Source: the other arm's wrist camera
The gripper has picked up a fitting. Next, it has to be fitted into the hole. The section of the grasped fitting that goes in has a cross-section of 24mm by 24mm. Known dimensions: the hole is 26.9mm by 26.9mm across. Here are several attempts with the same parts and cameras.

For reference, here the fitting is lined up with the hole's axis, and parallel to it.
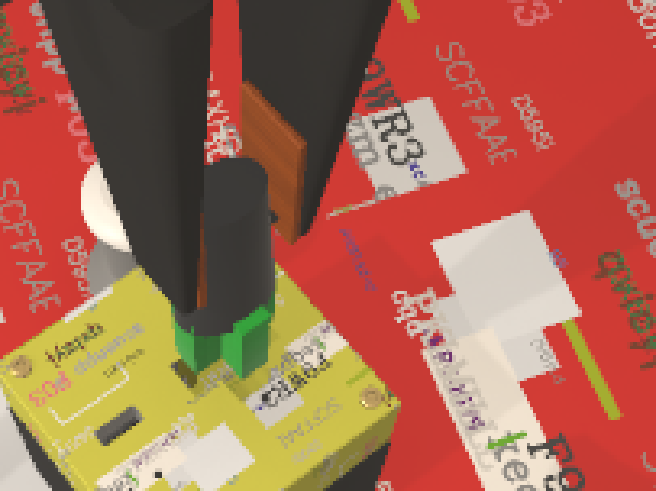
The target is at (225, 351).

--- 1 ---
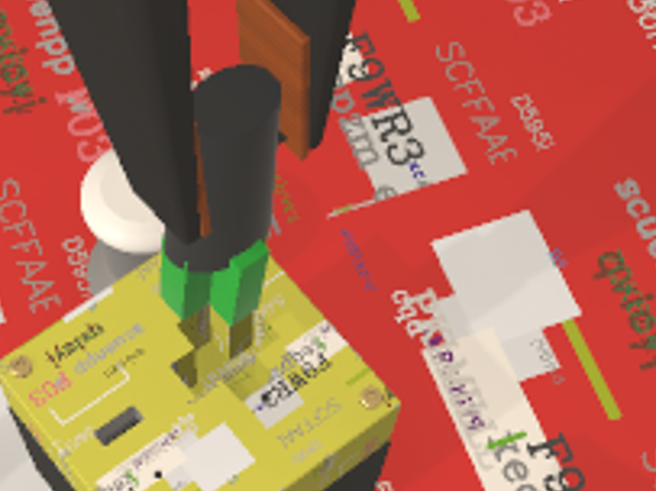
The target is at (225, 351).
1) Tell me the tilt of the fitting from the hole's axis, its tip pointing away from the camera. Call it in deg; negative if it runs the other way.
-2
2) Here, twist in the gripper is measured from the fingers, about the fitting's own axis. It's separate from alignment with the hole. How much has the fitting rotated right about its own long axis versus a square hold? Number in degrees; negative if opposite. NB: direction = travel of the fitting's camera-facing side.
0
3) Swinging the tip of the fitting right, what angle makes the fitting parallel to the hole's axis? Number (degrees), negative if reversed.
5
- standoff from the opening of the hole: 27.8 mm

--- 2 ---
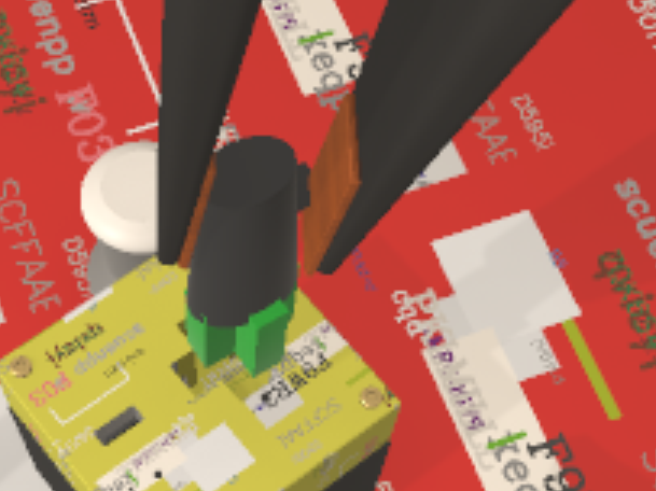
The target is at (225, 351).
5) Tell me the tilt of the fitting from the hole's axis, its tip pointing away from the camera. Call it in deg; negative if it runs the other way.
-1
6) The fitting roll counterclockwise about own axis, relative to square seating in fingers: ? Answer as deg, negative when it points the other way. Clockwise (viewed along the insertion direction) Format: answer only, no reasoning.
30
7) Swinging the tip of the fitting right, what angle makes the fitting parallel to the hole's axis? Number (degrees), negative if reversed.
1
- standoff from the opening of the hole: 21.0 mm

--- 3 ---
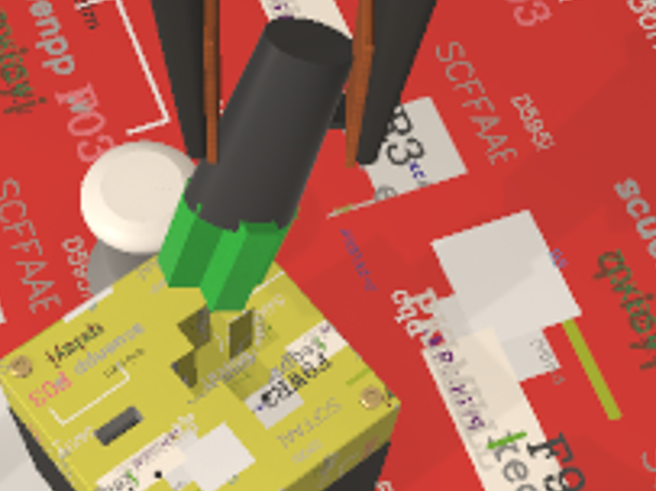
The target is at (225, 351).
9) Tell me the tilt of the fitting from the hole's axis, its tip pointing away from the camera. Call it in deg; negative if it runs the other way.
-17
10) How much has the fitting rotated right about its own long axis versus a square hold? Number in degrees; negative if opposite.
23
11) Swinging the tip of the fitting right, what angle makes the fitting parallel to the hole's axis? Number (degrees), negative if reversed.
20
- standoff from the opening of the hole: 29.6 mm

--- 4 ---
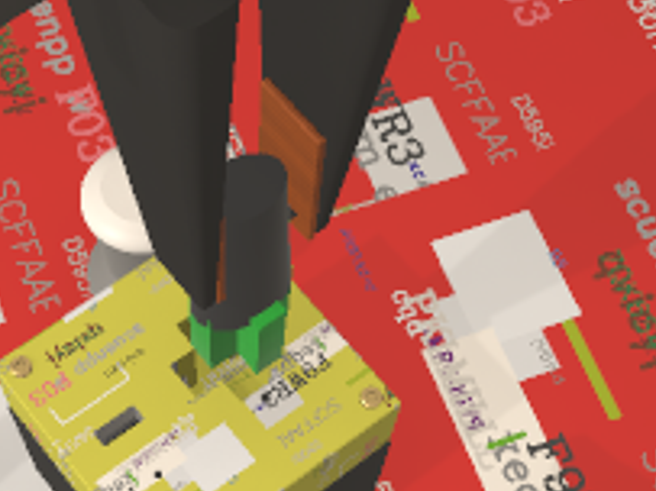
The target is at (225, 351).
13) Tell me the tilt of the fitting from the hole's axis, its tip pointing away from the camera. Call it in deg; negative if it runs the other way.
0
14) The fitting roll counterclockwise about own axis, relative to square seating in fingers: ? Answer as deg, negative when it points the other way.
0
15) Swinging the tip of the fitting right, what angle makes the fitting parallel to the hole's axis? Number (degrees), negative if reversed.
0
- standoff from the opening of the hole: 4.5 mm

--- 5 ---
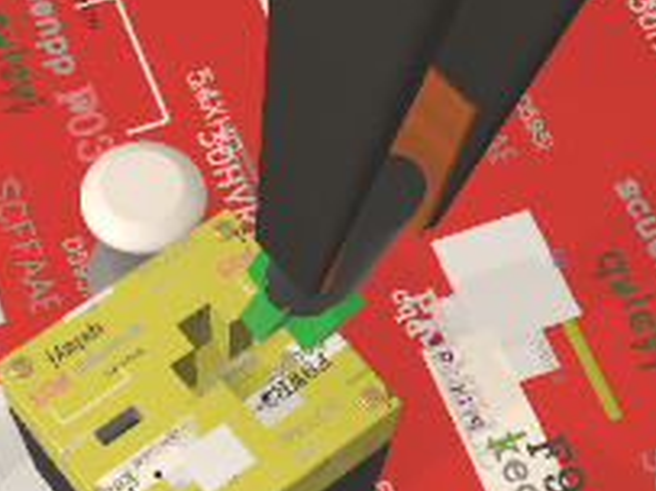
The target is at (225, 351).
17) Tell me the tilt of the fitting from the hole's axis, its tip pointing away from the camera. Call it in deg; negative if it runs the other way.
8
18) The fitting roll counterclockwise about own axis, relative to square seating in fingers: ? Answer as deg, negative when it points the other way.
3
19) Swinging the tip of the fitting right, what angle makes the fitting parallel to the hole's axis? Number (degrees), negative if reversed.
14
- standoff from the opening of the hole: 19.5 mm

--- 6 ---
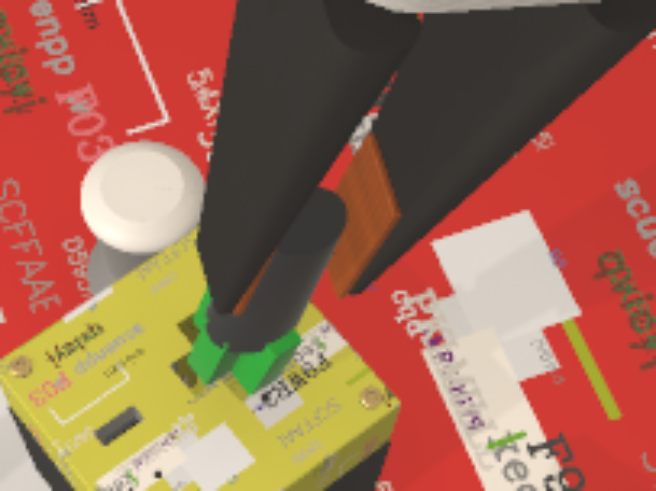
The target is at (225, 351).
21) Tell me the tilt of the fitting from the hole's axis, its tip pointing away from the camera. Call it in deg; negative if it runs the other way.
1
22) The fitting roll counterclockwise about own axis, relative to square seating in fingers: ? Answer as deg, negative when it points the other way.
22
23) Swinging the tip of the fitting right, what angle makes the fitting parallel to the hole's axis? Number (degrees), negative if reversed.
13
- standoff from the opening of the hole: 5.6 mm

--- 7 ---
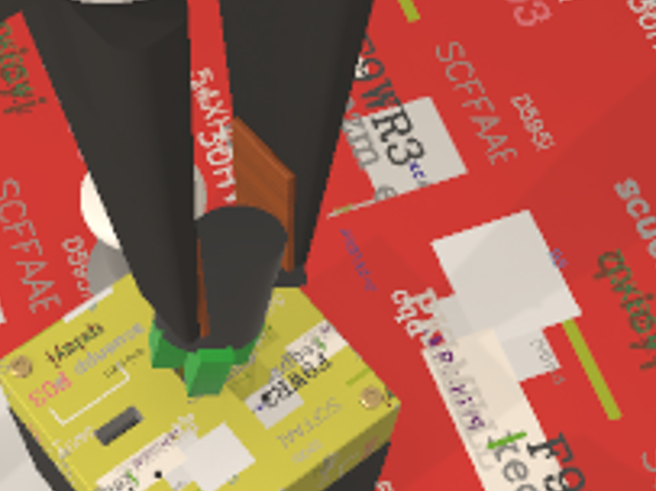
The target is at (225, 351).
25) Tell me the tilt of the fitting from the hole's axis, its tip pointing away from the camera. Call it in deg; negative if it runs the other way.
5
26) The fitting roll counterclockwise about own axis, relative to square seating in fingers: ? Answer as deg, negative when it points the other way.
-31
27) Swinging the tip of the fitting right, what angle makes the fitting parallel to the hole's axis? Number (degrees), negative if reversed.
9
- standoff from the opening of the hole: 2.3 mm
